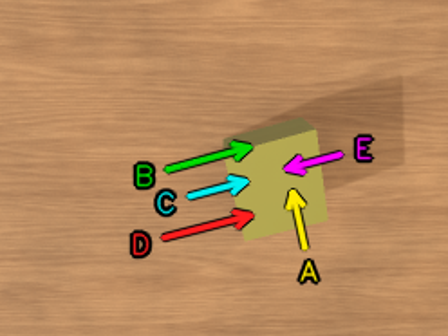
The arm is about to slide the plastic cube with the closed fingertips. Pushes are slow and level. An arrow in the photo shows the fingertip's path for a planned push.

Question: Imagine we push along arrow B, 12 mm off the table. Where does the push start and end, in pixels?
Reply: From [167, 169] to [248, 147]

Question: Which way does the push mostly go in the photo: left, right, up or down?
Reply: right

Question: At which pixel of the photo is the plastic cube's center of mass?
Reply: [273, 178]

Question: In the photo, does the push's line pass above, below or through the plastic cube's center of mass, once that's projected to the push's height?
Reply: Above it

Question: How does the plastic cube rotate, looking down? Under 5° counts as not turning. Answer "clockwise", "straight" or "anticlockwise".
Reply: clockwise
